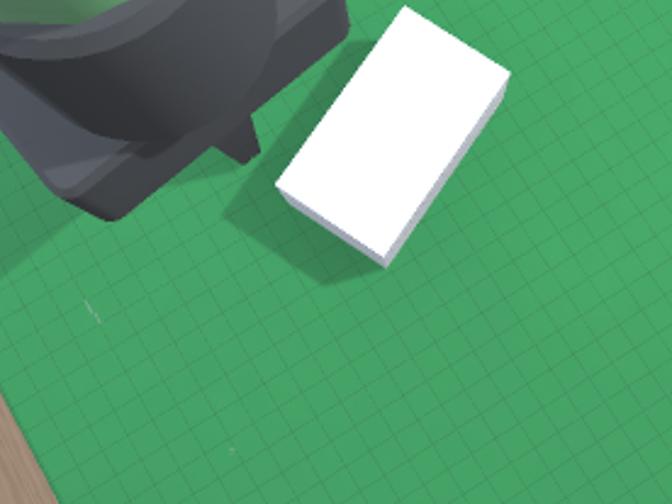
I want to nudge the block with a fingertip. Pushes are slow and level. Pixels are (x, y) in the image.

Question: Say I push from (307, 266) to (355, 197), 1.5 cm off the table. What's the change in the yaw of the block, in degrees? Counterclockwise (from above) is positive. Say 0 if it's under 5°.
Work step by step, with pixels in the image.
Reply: In the image, it goes mostly up.
The center of mass is at (395, 139).
The push's line passes through the center of mass.
Pushing up, through the center of mass, slides it with almost no turn.
Answer: 0
